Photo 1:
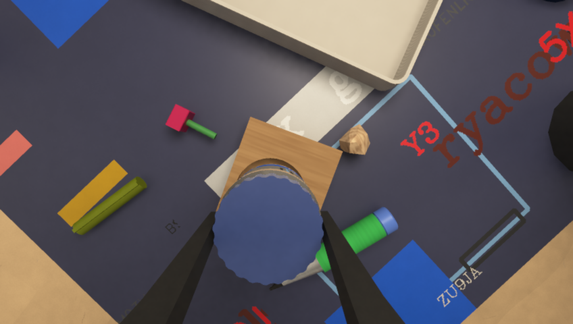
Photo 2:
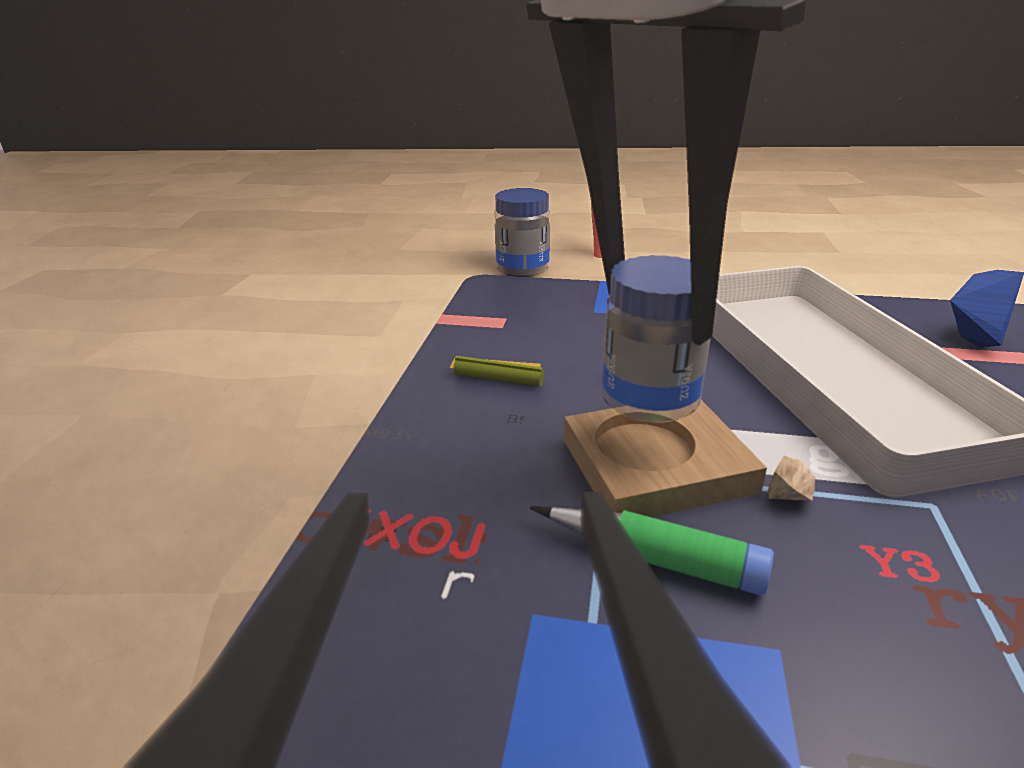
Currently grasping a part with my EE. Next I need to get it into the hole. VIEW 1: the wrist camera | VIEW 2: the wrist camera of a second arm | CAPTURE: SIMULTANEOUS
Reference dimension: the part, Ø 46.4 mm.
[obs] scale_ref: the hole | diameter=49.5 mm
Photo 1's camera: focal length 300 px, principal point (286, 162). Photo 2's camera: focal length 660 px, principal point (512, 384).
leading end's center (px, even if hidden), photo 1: (271, 201)
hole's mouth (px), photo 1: (270, 193)
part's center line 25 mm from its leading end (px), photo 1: (270, 210)
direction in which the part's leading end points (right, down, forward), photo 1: [-0.03, -0.05, 1.00]
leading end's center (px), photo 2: (650, 397)
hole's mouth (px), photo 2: (644, 439)
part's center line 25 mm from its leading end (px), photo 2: (655, 351)
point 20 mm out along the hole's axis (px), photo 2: (648, 406)
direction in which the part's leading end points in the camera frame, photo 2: [0.02, 0.85, 0.52]
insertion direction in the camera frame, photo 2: [0.02, 0.85, 0.52]
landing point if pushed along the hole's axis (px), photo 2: (645, 441)
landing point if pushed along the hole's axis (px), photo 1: (272, 194)

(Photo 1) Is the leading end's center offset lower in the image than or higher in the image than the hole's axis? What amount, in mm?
lower, 1 mm
